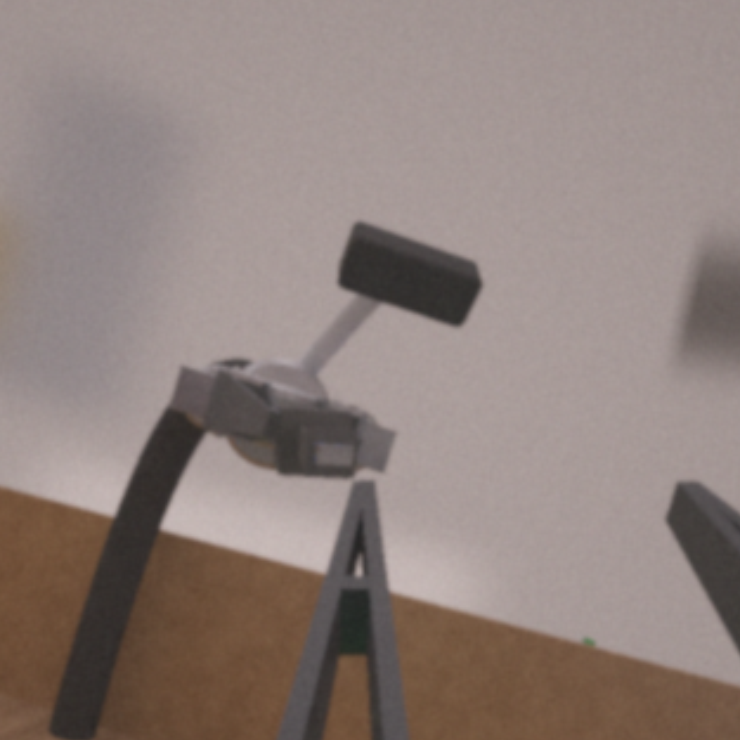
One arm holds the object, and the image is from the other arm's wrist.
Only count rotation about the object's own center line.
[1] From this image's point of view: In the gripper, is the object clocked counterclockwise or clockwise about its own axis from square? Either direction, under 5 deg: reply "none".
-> counterclockwise

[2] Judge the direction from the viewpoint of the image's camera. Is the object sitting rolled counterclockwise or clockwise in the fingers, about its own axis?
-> counterclockwise

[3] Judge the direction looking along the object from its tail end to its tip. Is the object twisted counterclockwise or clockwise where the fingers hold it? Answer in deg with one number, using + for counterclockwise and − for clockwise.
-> -13
